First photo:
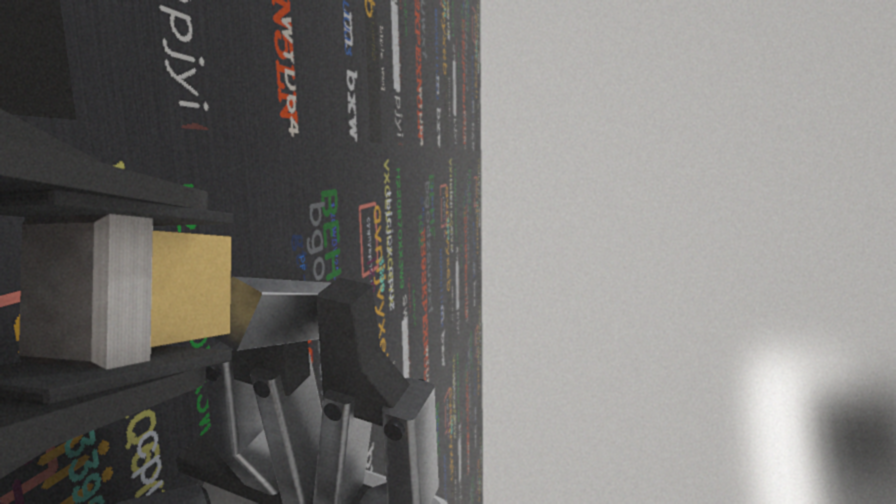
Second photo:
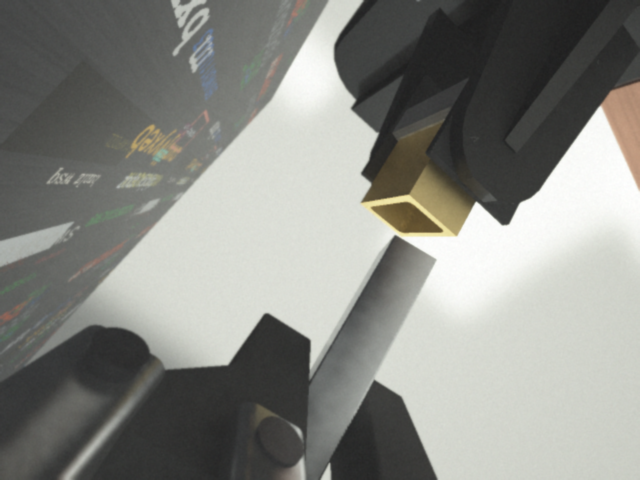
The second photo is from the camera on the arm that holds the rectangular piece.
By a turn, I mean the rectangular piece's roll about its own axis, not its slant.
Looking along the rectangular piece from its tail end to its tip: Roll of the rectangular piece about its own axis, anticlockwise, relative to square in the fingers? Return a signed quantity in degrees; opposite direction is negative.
13
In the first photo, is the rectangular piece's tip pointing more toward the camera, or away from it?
toward
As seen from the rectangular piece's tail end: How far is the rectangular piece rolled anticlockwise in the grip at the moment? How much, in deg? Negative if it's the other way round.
13
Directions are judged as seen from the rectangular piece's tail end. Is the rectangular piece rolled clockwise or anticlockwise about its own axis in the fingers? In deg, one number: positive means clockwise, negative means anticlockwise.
-13
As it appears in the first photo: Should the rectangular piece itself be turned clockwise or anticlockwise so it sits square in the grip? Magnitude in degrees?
13 deg anticlockwise
